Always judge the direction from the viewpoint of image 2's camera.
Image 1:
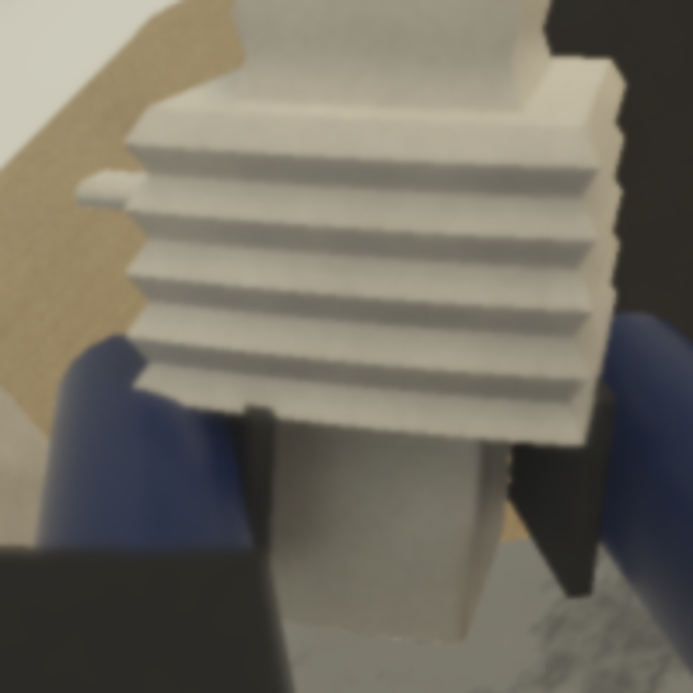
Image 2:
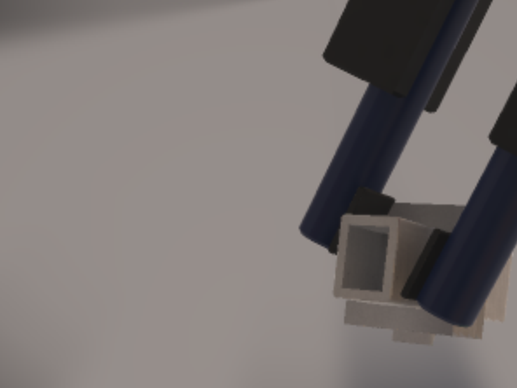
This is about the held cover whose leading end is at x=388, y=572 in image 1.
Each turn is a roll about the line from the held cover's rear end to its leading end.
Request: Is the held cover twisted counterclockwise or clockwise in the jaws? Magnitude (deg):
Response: 23° counterclockwise
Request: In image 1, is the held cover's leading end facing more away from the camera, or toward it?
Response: Away
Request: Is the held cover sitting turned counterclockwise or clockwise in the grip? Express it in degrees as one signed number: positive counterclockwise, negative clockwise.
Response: 23
